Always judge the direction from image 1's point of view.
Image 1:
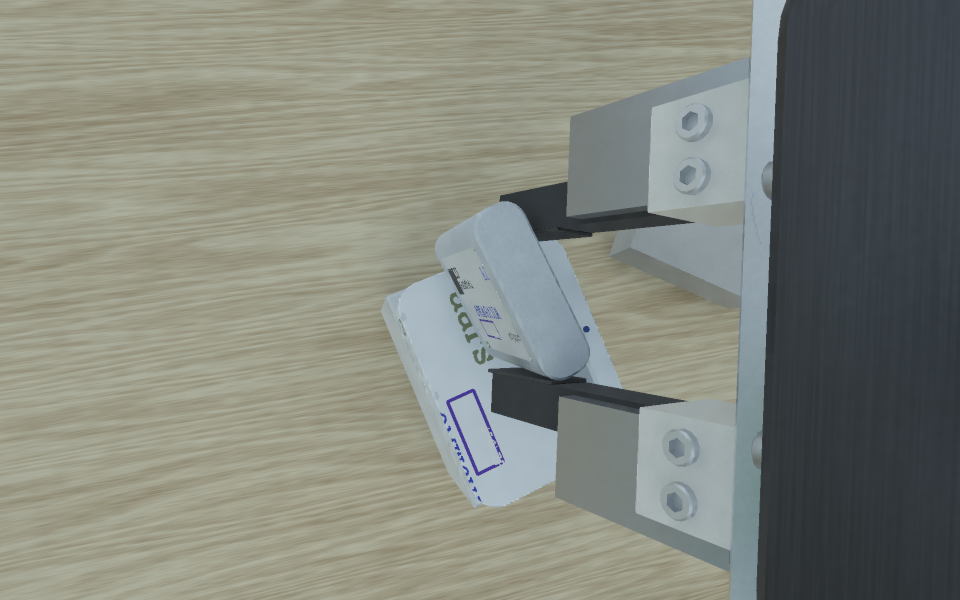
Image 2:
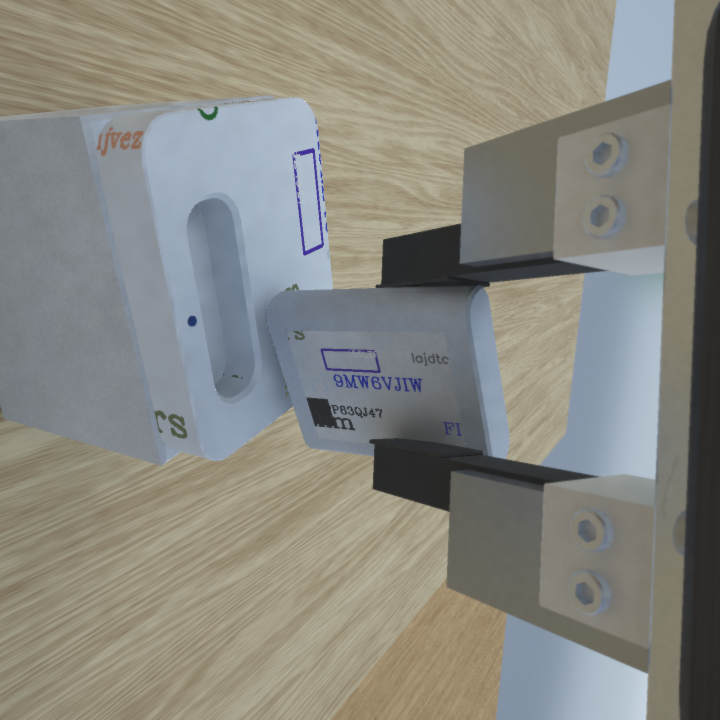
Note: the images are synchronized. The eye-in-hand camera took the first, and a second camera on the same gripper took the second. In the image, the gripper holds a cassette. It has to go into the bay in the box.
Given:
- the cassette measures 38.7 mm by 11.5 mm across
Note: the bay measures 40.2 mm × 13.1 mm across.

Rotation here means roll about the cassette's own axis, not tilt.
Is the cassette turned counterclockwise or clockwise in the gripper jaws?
counterclockwise
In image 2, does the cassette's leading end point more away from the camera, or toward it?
away
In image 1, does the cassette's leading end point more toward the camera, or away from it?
away
